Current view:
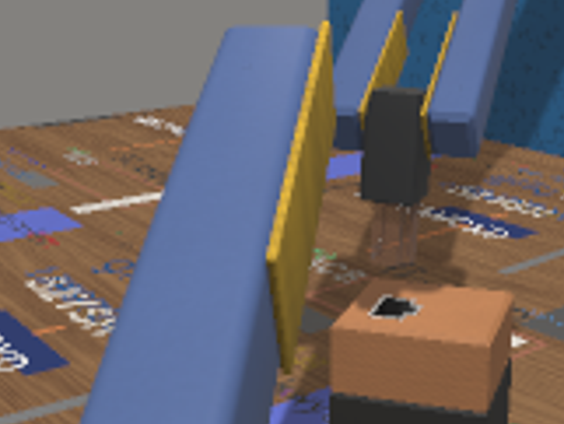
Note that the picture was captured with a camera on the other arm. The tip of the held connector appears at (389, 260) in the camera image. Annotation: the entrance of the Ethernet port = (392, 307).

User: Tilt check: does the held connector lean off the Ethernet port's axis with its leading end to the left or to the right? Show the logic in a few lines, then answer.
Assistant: Leading end at (389, 260)
30 mm back along its center line: (398, 133)
If it were straight, that would be at (392, 135)
The difference has a component of 6.3 px to the right
At about 4.4 px/mm, that's 6.3 / 4.4 = 1.4 mm
Its top leans asin(1.4 / 30) = 3° that way, so its leading end points to the left
Final answer: Left
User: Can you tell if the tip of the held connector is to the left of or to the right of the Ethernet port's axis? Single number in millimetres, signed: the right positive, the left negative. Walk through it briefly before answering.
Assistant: Leading end at (389, 260), Ethernet port at (392, 307)
Gap along the axis ≈ 13.2 mm
Pushed straight in, it lands at (388, 312)
Its miss has a component of 3.5 px to the left
Scale that way ≈ 4.2 px/mm
Offset = 3.5 / 4.2 = 0.8 mm
Final answer: -0.8
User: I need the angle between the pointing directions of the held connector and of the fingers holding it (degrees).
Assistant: 55
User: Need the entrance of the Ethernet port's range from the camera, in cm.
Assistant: 25.5 cm
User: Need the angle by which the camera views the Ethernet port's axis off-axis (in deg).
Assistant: 68
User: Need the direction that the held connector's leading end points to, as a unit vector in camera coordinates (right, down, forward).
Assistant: [-0.07, 0.99, 0.09]
